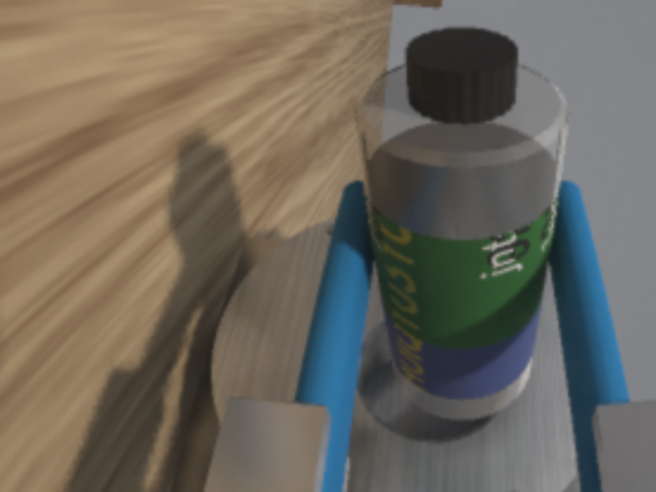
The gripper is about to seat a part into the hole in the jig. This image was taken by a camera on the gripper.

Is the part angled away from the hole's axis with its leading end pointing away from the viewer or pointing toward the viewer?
toward
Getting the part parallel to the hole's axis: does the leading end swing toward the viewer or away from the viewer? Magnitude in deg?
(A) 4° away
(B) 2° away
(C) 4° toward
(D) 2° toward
A
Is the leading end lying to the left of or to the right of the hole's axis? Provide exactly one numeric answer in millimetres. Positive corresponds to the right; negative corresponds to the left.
9.9
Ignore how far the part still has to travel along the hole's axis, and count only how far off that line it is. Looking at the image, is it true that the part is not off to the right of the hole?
No
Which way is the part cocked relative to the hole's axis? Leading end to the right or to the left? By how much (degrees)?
right, 7°
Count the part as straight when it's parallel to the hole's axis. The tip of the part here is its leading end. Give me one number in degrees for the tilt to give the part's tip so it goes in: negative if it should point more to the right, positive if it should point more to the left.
+7°
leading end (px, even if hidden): (461, 362)
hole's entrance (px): (432, 371)
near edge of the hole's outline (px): (417, 436)
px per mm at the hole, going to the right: 2.7
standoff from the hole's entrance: 9.4 mm
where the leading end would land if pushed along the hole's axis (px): (458, 374)
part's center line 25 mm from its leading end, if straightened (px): (470, 326)
